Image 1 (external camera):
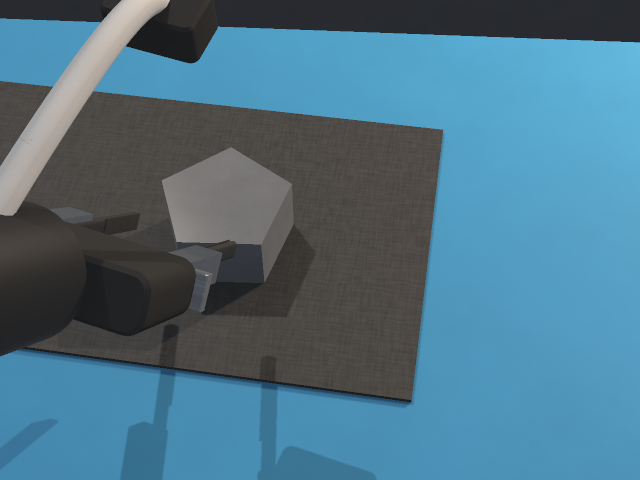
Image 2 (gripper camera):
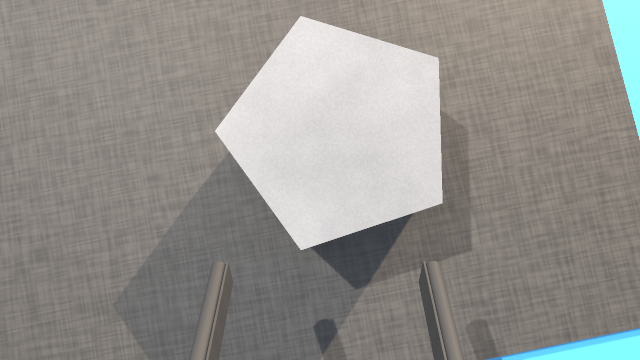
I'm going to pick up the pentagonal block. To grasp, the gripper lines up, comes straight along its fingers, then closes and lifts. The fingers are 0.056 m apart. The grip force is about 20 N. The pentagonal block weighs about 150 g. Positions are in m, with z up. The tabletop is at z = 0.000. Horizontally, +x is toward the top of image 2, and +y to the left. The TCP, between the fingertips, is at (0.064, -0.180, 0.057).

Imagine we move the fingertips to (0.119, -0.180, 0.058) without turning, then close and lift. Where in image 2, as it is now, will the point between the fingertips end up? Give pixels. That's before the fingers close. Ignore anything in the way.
(326, 85)

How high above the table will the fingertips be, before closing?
0.058 m

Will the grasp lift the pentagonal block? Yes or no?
No
